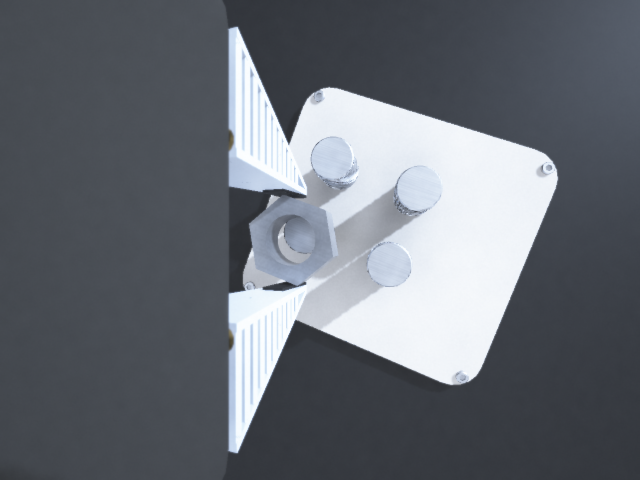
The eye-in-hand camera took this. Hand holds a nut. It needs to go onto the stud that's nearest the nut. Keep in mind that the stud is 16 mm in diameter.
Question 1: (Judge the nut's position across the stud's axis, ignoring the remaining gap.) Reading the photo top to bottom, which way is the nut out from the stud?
Toward the bottom

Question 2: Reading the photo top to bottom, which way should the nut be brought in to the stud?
Toward the top

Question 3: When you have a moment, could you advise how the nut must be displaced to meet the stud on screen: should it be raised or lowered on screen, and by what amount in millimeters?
Raised, 3 mm

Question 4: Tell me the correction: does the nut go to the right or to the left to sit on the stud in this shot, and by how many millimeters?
To the right, 1 millimeter

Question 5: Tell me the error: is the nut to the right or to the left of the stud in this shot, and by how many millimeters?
To the left, 1 millimeter

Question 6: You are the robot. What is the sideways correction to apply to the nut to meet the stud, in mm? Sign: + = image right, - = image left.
+1 mm
